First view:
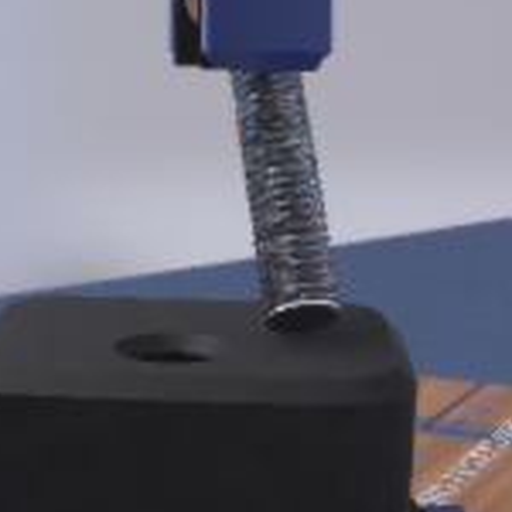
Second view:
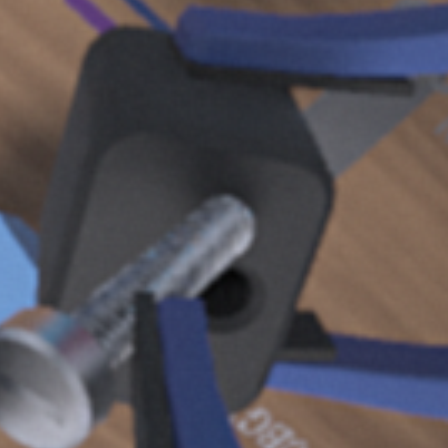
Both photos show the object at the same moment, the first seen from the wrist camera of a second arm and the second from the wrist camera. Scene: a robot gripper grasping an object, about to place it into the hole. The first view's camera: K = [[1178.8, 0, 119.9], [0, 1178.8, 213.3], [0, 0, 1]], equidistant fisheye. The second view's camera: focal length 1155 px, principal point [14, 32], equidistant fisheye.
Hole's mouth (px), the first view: [172, 347]
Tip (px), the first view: [303, 319]
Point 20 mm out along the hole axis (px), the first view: [173, 141]
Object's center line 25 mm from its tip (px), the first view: [270, 104]
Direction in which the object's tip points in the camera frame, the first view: [0.08, 0.90, -0.44]
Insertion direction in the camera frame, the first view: [0.00, 0.99, 0.14]
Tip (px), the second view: [228, 222]
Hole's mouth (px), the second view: [224, 298]
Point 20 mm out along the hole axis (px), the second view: [242, 381]
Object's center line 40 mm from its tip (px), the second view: [53, 371]
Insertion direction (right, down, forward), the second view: [0.05, -0.31, 0.95]
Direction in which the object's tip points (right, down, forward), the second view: [0.60, -0.28, 0.75]
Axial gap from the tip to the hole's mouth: 2 mm
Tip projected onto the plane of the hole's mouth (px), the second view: [226, 214]
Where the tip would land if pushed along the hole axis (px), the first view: [302, 341]

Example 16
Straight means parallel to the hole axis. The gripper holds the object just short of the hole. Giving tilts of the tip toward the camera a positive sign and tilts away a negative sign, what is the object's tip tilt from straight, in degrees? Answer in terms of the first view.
+33.8°

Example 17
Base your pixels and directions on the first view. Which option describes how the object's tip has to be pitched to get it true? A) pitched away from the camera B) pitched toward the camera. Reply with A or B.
A

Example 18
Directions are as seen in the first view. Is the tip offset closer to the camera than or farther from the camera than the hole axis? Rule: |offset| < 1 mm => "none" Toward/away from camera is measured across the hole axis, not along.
Farther

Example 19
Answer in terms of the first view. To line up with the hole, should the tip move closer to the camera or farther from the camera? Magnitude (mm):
Closer, 3 mm

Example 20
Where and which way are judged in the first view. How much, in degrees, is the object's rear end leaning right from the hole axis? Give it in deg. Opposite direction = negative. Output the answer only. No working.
-7.7

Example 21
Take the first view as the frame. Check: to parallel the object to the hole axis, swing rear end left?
No

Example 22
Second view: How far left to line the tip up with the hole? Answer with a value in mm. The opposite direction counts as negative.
3

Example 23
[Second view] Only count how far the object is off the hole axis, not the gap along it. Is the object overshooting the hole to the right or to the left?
right

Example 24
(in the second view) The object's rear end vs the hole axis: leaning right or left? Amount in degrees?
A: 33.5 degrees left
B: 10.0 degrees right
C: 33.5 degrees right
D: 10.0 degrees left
A

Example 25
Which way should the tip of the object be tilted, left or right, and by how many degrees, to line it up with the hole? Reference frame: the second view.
Left, 33.5 degrees
